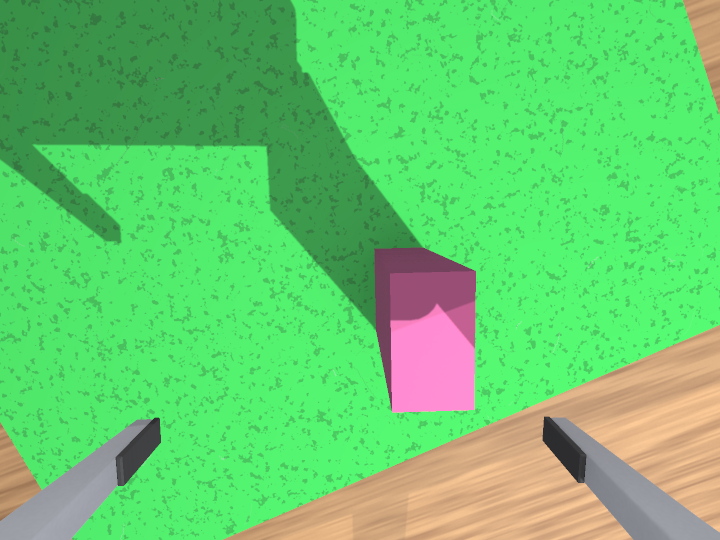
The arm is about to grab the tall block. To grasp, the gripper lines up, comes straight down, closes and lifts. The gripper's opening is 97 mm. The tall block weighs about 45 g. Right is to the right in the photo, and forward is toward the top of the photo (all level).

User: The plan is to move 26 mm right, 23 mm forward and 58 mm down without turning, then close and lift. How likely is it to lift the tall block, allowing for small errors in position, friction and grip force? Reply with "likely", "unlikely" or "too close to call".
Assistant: likely
